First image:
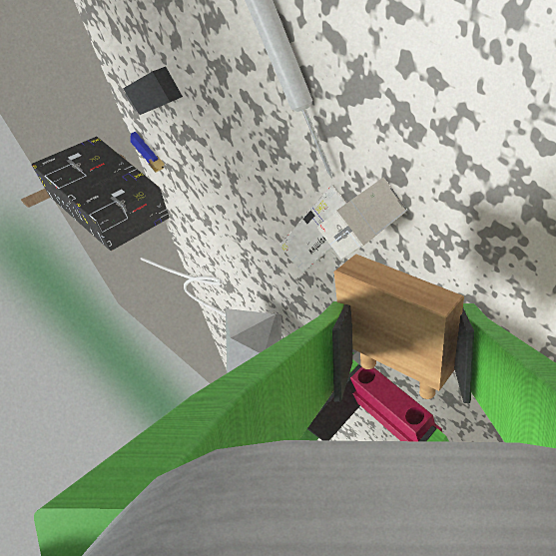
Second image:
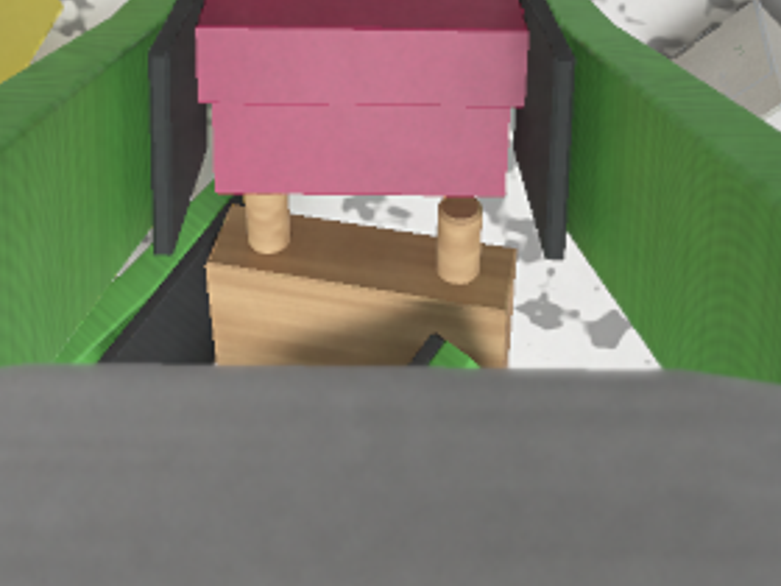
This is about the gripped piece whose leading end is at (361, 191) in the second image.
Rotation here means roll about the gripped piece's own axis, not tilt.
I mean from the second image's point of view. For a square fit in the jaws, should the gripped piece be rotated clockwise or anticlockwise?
clockwise
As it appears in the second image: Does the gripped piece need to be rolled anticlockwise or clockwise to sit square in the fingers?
clockwise
